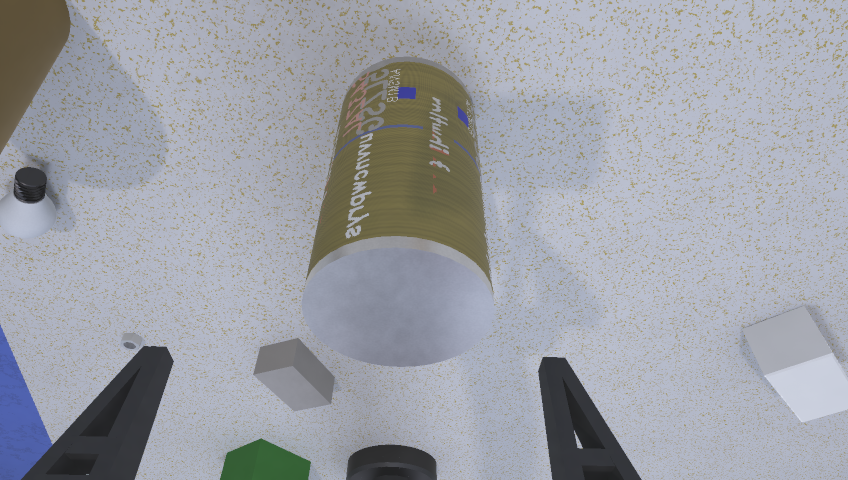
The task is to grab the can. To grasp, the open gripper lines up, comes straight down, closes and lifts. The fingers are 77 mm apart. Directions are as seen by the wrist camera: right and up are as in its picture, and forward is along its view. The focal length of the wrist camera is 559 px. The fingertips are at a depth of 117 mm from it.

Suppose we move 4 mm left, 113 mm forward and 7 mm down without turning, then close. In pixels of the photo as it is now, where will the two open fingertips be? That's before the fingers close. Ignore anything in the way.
(285, 315) and (473, 320)

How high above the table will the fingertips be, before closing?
101 mm

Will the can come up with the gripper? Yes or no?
No

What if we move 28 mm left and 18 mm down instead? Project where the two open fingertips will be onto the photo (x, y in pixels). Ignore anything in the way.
(35, 442) and (407, 451)

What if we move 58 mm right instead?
(450, 354) and (817, 364)

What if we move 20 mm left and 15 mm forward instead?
(112, 341) and (442, 350)

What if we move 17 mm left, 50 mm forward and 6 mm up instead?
(188, 299) and (447, 307)

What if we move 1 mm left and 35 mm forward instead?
(225, 327) and (508, 335)

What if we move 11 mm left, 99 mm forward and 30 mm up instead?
(259, 223) and (459, 229)

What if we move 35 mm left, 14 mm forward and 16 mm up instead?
(46, 272) and (378, 281)
